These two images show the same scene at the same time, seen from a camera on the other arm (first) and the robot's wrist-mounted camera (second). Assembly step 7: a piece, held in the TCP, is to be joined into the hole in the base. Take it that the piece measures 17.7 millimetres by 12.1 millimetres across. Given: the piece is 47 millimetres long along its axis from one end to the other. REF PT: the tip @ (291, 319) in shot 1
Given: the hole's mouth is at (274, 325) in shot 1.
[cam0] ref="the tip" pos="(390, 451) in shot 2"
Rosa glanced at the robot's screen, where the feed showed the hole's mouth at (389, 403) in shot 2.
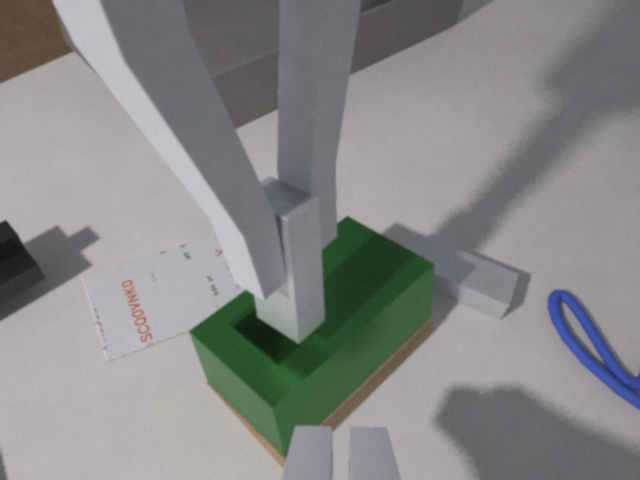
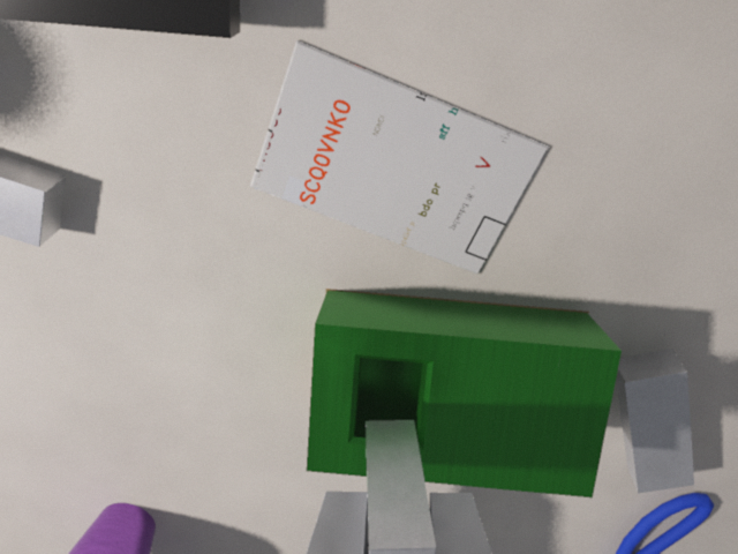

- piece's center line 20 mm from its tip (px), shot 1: (286, 272)
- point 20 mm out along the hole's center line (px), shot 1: (266, 284)
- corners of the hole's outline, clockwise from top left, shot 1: (232, 323), (272, 293), (318, 327), (278, 361)
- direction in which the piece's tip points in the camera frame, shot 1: [0.04, 0.77, 0.63]
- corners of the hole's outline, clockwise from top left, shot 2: (359, 359), (427, 365), (418, 445), (353, 439)
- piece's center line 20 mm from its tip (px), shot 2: (394, 498)
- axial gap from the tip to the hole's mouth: 9.4 mm
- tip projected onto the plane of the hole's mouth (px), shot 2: (390, 432)
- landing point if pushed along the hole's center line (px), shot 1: (294, 337)
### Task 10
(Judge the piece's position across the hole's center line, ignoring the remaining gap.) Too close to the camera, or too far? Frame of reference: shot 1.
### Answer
Too close.
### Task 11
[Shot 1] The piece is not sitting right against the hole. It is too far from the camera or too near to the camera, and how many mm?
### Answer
Too near to the camera, by 6.8 mm.
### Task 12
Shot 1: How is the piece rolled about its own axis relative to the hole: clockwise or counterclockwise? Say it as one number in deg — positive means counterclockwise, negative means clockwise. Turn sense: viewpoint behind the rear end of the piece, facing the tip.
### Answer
+5.3
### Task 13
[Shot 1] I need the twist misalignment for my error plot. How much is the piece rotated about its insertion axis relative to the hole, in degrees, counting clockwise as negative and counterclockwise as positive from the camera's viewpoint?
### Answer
5.3°
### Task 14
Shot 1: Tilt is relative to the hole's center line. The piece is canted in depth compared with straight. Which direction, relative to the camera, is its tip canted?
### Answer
Toward the camera
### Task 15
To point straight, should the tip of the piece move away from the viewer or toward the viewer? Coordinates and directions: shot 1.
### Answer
away
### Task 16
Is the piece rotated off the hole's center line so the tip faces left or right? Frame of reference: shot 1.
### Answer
left
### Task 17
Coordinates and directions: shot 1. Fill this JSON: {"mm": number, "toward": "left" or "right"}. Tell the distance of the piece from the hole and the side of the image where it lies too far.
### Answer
{"mm": 5.5, "toward": "right"}
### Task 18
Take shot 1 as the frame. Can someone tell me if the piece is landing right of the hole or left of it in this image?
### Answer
It's landing right of it.
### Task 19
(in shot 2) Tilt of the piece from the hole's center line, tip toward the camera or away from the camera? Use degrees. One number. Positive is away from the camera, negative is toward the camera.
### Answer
-0.4
